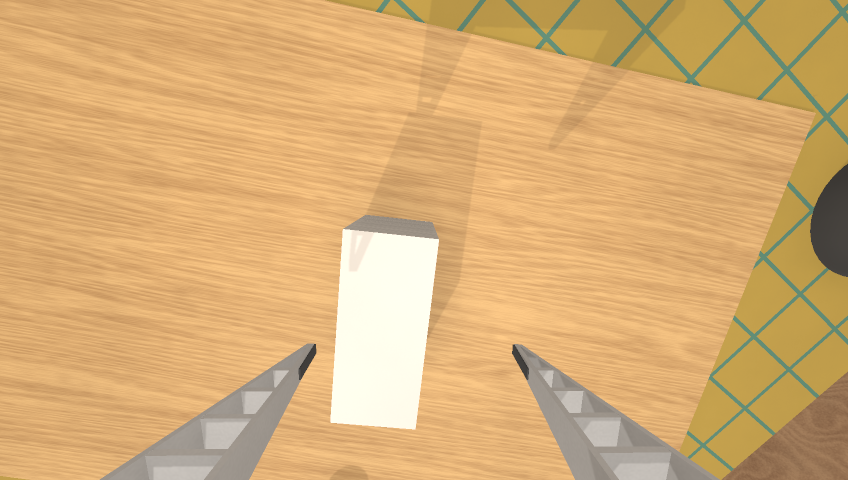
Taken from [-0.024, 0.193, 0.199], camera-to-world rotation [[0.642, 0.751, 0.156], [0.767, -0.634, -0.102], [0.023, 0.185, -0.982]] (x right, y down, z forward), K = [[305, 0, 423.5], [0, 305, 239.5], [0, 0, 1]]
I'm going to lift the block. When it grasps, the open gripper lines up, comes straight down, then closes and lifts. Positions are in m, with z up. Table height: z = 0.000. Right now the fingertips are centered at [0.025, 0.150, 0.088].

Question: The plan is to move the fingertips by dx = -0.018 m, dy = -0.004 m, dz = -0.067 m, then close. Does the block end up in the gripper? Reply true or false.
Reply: true

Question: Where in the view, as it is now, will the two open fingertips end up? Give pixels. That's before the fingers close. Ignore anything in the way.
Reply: [327, 271] and [456, 272]

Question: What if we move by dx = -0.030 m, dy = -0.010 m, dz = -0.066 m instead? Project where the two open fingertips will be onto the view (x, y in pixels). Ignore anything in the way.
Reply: [304, 264] and [435, 265]

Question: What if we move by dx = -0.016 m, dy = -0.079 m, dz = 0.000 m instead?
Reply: [149, 434] and [339, 433]

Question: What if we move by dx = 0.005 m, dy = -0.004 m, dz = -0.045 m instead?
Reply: [344, 316] and [487, 316]

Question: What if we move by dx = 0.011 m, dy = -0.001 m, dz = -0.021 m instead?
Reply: [346, 341] and [511, 342]
